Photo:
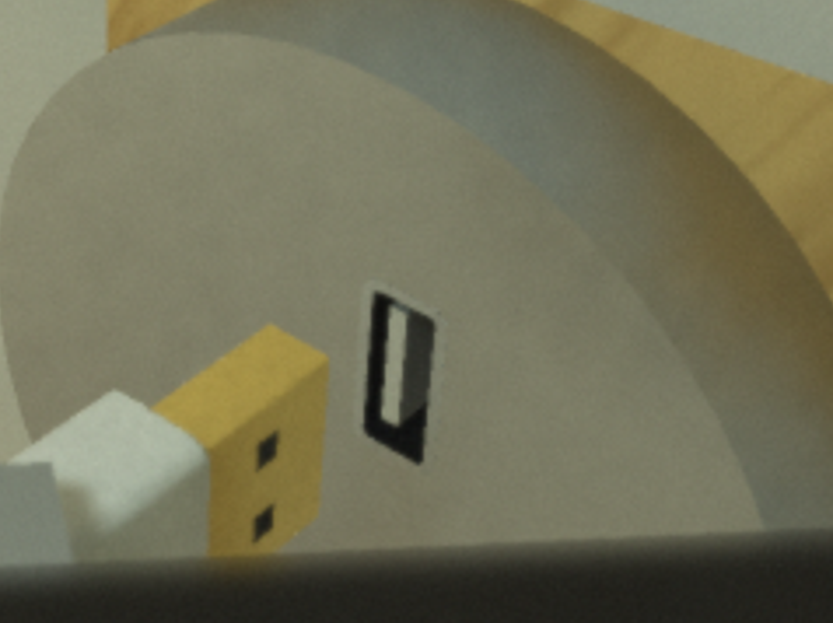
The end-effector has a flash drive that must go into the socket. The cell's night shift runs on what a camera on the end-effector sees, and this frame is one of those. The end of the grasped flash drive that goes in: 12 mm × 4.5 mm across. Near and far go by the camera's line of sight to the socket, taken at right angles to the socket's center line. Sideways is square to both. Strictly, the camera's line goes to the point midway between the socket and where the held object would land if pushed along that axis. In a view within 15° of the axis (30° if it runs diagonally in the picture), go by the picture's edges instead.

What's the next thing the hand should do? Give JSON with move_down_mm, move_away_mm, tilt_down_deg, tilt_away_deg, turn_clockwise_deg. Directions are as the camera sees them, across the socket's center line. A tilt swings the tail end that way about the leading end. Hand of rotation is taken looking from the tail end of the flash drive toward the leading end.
{"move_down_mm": 1.9, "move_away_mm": 9.4, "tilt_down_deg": 0, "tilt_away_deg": 0, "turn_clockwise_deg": 0}
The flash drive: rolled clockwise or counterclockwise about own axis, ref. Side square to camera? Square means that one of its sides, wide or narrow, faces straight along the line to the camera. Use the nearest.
counterclockwise
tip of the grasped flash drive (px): (295, 419)
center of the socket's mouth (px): (398, 378)
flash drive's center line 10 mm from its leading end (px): (184, 506)
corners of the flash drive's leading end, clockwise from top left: (269, 320), (332, 355), (321, 516), (261, 479)
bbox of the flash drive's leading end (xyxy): [261, 320, 332, 516]
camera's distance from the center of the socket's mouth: 12.6 cm
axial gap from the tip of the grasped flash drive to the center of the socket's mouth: 1.68 cm
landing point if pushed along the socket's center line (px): (455, 295)
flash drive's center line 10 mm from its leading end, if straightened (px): (184, 506)
